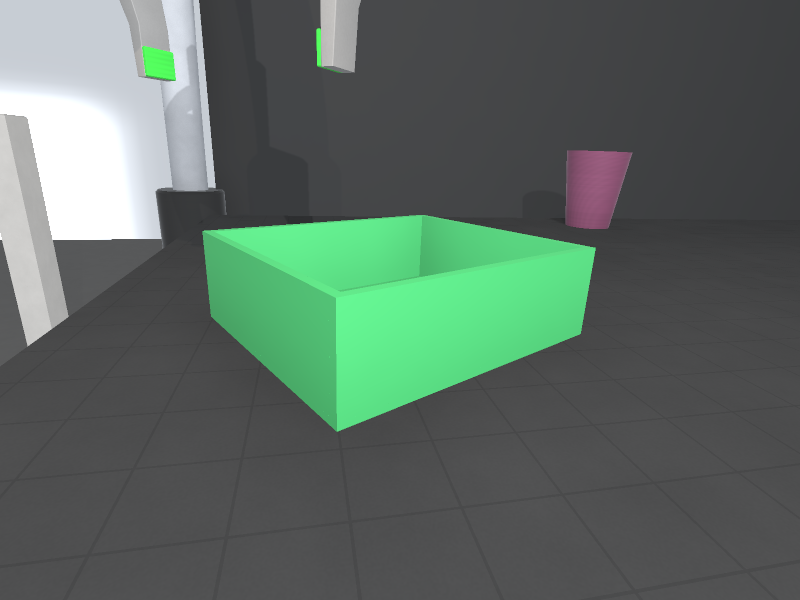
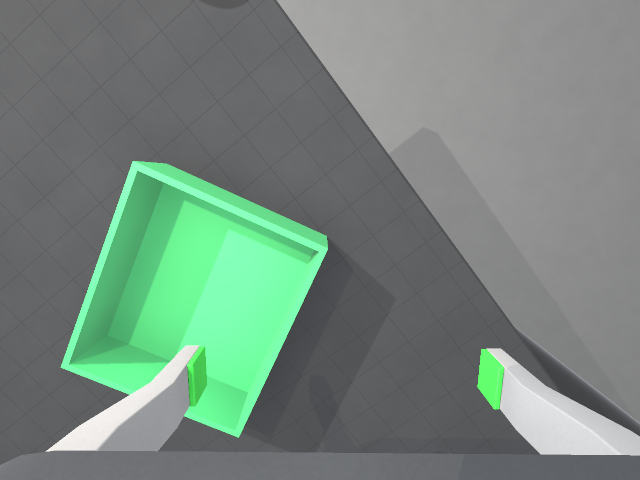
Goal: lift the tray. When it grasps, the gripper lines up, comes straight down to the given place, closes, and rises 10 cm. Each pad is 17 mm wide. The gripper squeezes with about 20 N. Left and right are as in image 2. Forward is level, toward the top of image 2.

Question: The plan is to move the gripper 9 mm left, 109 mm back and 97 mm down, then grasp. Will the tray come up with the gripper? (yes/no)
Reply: no
